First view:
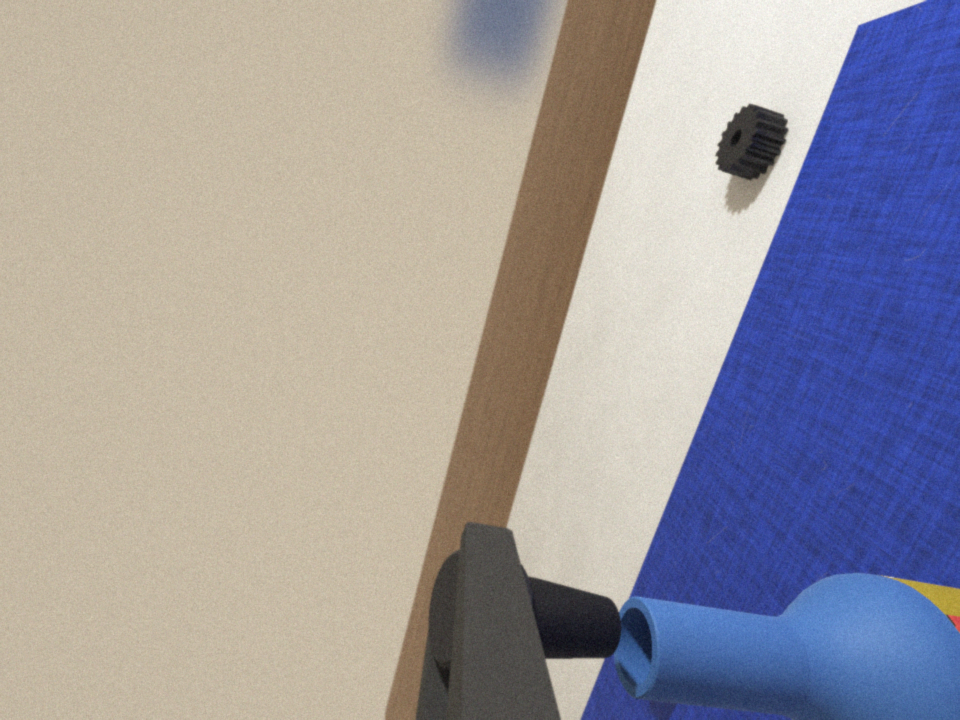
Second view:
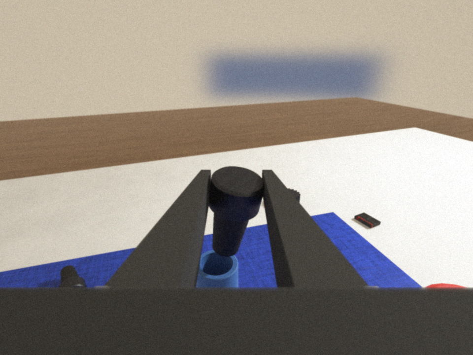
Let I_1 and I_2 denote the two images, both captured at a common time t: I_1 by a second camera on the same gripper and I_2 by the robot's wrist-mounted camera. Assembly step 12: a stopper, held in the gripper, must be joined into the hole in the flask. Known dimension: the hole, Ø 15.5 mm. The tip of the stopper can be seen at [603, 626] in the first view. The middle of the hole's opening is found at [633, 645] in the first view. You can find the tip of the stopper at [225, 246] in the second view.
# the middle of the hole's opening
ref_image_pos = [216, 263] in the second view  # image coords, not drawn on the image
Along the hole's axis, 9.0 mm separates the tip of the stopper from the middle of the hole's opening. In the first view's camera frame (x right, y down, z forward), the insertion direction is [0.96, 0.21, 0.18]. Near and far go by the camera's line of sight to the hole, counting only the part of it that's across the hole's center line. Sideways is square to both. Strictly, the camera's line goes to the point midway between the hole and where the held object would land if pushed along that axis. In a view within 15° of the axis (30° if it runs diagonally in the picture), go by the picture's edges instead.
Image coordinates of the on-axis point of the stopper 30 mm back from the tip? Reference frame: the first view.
[478, 610]
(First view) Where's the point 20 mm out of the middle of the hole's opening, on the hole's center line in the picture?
[548, 634]
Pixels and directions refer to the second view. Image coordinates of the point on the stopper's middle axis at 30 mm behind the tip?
[236, 192]
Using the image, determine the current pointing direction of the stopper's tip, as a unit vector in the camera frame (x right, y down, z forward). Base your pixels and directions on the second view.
[-0.16, 0.85, 0.51]
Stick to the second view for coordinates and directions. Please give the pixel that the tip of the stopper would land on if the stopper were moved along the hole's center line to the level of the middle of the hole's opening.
[225, 262]
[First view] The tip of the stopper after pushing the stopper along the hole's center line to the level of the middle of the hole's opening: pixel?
[641, 631]
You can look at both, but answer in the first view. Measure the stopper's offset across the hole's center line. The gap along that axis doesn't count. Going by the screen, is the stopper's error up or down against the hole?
The error is up on the screen.
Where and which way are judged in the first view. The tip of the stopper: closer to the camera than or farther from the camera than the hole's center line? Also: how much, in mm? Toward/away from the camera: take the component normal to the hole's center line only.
closer, 3 mm
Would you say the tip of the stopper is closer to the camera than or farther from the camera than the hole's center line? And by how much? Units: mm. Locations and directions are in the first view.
closer, 3 mm
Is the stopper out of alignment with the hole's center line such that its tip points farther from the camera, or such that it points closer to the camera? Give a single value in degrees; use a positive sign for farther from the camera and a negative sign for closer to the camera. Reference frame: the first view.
11
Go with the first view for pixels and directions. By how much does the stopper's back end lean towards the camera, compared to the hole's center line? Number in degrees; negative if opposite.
11
